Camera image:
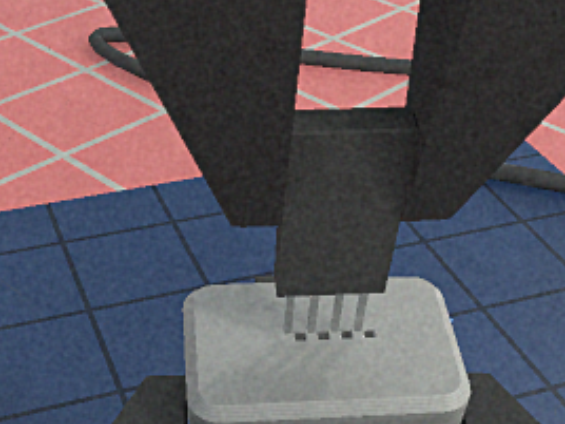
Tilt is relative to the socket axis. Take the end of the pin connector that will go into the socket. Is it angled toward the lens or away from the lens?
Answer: Away from the lens
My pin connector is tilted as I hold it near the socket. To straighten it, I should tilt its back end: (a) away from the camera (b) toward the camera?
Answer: a
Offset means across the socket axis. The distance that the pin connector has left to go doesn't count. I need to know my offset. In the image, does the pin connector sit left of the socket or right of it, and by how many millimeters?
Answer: Left of it, 1.9 mm
